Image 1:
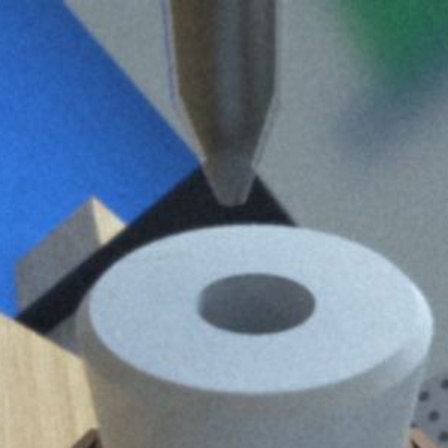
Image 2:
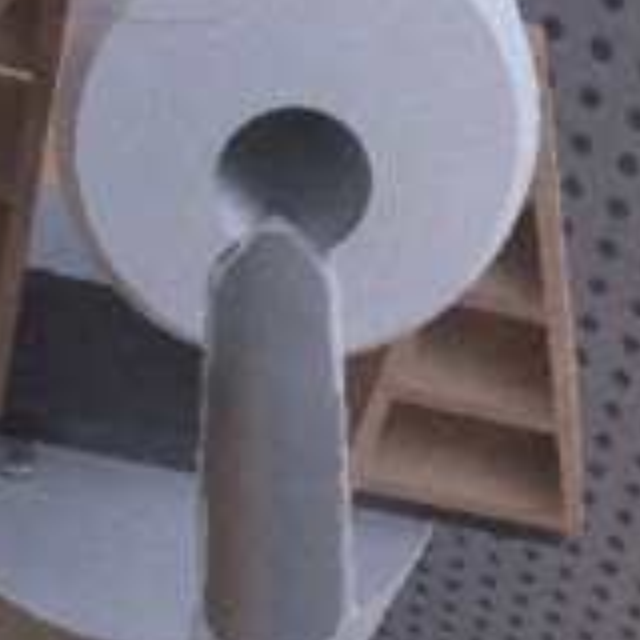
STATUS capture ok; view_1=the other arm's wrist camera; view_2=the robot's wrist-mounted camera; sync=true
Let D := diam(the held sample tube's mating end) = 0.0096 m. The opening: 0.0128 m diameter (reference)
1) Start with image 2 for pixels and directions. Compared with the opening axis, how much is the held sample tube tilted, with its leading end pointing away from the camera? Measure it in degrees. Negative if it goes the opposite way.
-1.4

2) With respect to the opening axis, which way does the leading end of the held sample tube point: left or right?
right

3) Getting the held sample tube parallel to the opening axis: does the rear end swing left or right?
right

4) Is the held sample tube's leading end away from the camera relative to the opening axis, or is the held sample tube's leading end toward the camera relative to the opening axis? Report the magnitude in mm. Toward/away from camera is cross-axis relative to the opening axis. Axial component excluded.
1.9 mm toward

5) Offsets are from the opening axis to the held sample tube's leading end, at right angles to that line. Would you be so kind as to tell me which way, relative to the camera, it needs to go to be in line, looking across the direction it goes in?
Away from the camera

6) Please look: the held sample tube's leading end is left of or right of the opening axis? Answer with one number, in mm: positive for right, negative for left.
-1.8

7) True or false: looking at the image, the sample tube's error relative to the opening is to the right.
False
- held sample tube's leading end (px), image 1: (231, 200)
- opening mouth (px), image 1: (255, 301)
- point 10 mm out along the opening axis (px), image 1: (255, 207)
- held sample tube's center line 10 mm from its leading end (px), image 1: (226, 82)
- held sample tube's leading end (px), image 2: (272, 229)
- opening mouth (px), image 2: (292, 186)
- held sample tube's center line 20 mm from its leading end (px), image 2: (272, 386)
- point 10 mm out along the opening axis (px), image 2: (297, 250)
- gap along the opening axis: 10.2 mm
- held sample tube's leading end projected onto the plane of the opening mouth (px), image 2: (268, 165)
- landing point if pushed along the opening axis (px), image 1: (234, 296)
